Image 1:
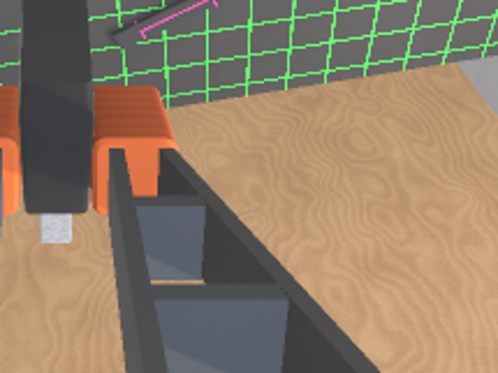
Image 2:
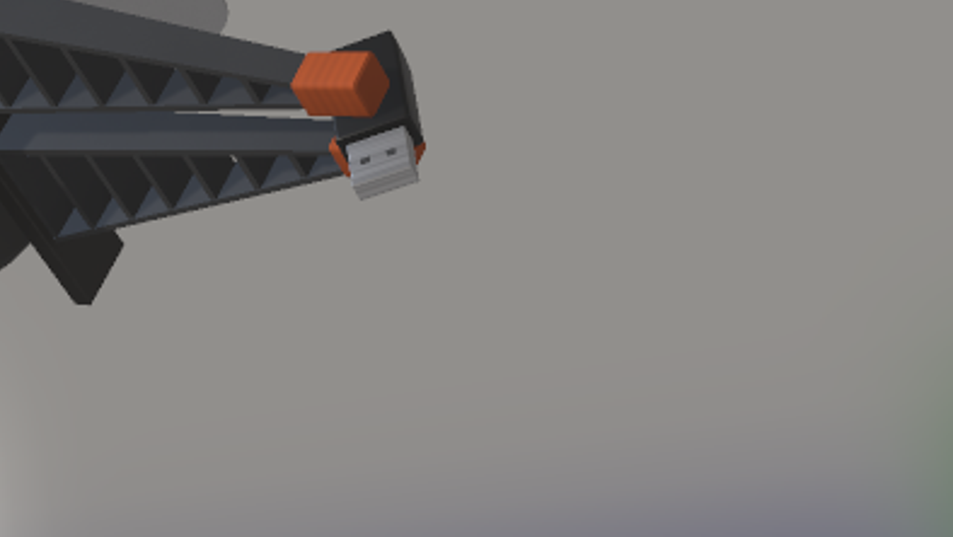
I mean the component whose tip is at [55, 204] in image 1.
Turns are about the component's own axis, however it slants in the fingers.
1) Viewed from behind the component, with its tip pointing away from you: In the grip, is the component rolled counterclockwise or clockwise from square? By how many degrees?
1.0° counterclockwise
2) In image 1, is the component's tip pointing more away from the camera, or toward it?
away
